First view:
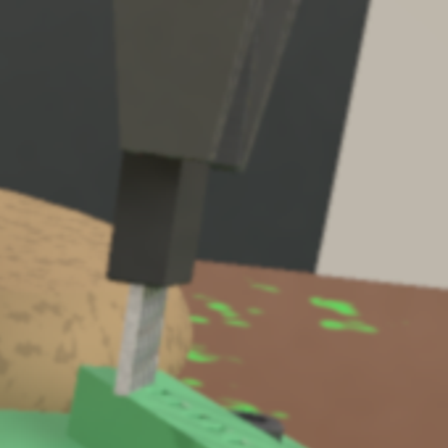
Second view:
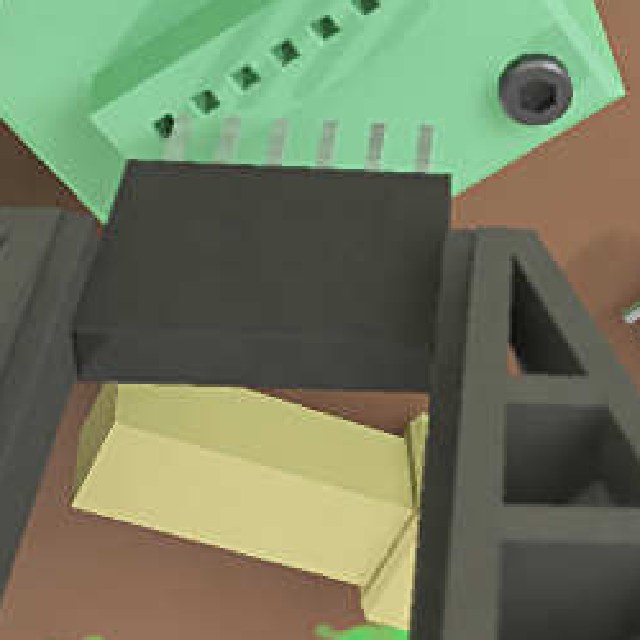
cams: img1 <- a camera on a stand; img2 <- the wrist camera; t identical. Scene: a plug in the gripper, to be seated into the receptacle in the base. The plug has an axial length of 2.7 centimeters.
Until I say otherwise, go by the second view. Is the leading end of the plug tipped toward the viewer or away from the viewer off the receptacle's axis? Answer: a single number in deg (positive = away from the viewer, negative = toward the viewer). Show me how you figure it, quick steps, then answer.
Leading end at (306,125)
20 mm back along its center line: (271,292)
If it were straight, that would be at (314,279)
The difference has a component of 14.1 px away from the viewer
At about 12.71 px/mm, that's 14.1 / 12.71 = 1.1 mm
Its tail end leans asin(1.1 / 20) = 3° that way, so its leading end points toward the viewer
Answer: -3
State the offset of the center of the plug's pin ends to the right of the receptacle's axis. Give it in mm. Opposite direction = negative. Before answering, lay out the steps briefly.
Leading end at (306,125), receptacle at (265,67)
Gap along the axis ≈ 1.5 mm
Pushed straight in, it lands at (306,115)
Its miss has a component of 39.6 px to the right
Scale that way ≈ 13.93 px/mm
Offset = 39.6 / 13.93 = 2.8 mm
Answer: 2.8
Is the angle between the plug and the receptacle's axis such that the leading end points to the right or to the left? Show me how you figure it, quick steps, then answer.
Leading end at (306,125)
20 mm back along its center line: (271,292)
If it were straight, that would be at (314,279)
The difference has a component of 43.6 px to the left
At about 15.81 px/mm, that's 43.6 / 15.81 = 2.8 mm
Its tail end leans asin(2.8 / 20) = 8° that way, so its leading end points to the right
Answer: right
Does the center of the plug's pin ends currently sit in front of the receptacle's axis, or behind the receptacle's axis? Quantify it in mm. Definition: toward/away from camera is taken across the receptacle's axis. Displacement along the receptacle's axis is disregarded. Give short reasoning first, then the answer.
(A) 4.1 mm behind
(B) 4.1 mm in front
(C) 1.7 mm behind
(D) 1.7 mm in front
The second view: leading end at (306,125), receptacle at (265,67)
The first view: leading end at (135,388), receptacle at (186,409)
Let g be the gap along the axis, d the offset away from the second view's camera, and s the offset to the right in the second view
s ≈ 2.8 mm
In the second view it looks 4.2 mm out along the axis: 0.47 g + 0.88 d - 0.02 s = 4.2
In the first view it looks 0.9 mm out along the axis: 0.98 g + 0.02 d - 0.22 s = 0.9
Solving: g = 1.5 mm, d = 4.1 mm
Answer: A
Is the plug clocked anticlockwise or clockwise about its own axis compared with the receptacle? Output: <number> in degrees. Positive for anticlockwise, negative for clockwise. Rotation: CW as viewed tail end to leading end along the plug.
-34
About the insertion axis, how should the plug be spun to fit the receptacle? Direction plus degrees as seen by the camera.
CCW 34°
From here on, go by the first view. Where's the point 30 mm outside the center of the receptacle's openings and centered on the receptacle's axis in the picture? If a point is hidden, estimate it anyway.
(257,37)
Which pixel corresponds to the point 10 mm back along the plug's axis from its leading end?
(153,263)
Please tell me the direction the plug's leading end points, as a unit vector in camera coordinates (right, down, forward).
[-0.14, 0.98, 0.12]
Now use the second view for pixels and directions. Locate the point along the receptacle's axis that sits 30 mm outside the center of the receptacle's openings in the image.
(268,305)
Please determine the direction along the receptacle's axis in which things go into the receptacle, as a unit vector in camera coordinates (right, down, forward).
[-0.19, -0.57, 0.80]
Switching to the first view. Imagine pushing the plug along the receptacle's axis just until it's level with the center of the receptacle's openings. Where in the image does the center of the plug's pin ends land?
(132,405)
